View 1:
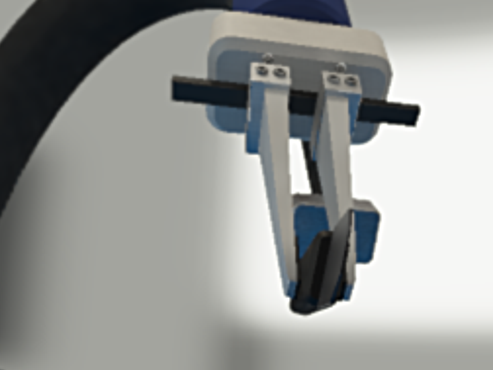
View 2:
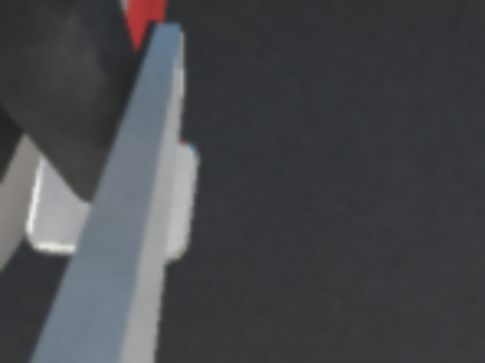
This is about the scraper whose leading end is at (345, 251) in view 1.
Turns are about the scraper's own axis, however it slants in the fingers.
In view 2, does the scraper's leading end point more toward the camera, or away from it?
Away

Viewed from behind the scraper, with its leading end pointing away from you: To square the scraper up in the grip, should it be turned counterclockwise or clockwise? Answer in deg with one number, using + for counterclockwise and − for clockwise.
-9

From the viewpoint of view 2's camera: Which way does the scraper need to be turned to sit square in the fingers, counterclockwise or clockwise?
Clockwise

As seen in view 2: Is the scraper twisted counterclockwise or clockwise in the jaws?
Counterclockwise
